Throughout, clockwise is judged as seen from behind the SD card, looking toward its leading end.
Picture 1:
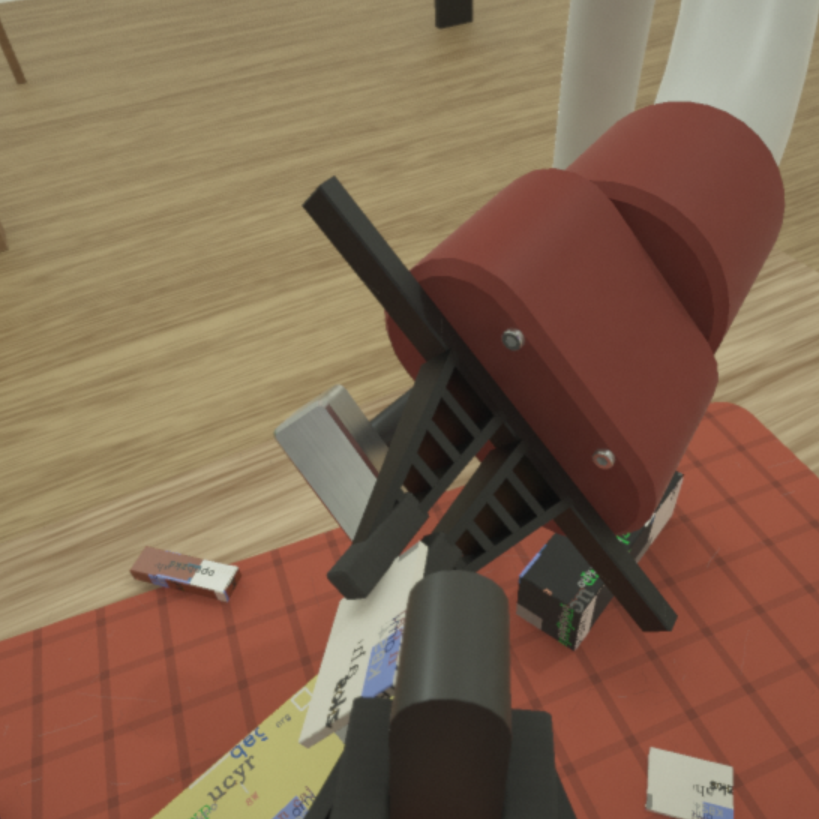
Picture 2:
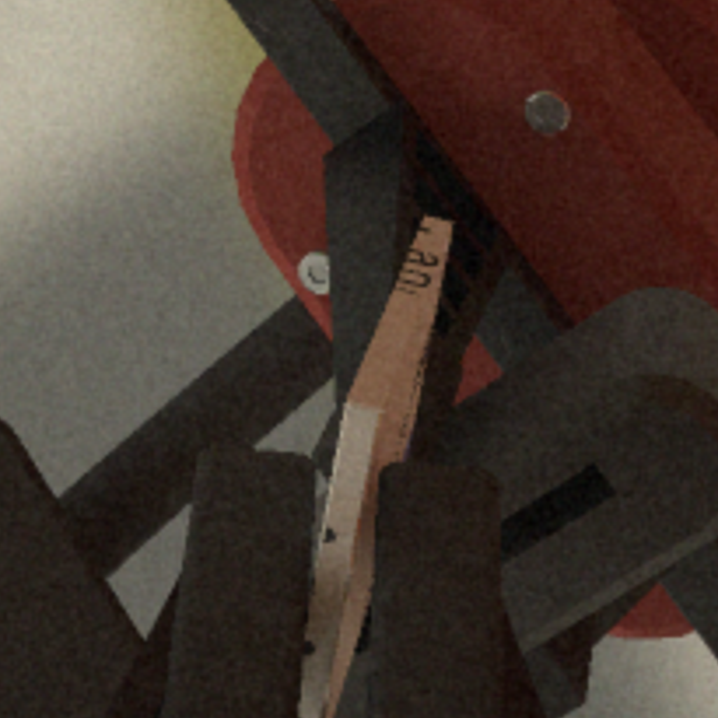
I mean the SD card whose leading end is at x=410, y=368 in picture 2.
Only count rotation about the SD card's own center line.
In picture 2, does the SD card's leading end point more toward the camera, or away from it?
away
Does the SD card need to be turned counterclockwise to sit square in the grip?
yes
